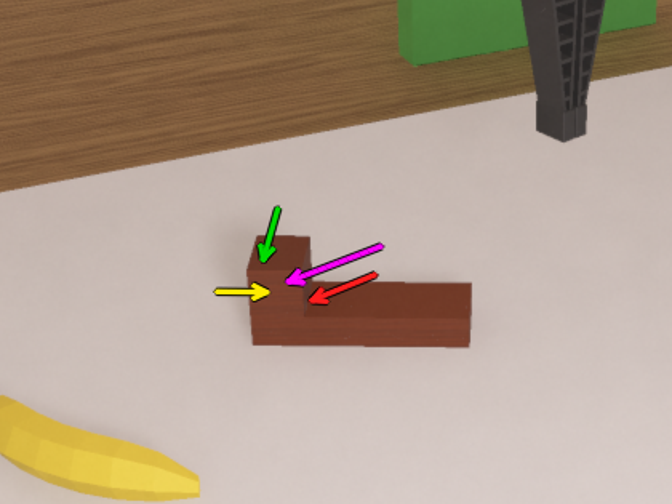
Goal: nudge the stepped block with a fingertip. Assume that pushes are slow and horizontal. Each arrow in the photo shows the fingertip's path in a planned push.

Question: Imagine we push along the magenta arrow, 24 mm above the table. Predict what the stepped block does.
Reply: It slides, and turns counterclockwise by about 25° (seen from above).
